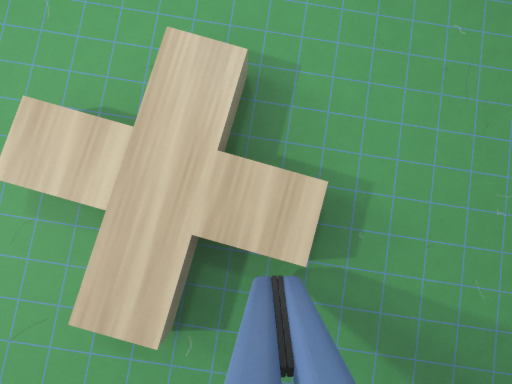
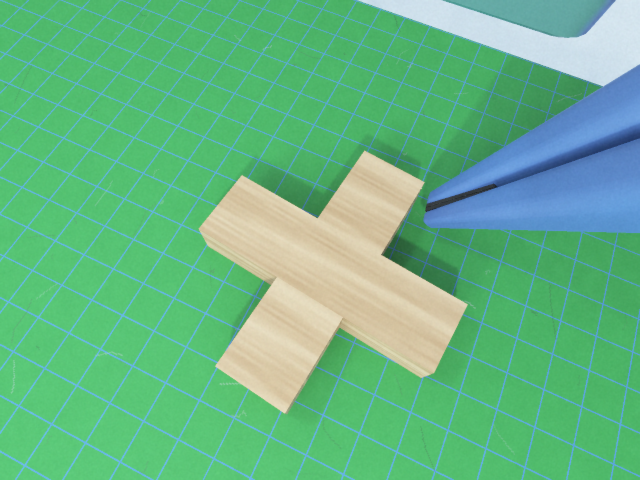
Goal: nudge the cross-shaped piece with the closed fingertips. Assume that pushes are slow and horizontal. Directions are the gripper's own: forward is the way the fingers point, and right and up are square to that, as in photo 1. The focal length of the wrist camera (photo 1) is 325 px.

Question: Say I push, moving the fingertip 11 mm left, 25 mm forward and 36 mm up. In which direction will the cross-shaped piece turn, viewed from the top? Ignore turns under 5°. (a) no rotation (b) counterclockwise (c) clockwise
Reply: b

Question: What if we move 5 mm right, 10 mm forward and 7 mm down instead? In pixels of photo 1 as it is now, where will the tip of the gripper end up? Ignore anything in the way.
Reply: (286, 275)

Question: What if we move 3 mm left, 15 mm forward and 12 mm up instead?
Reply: (266, 225)
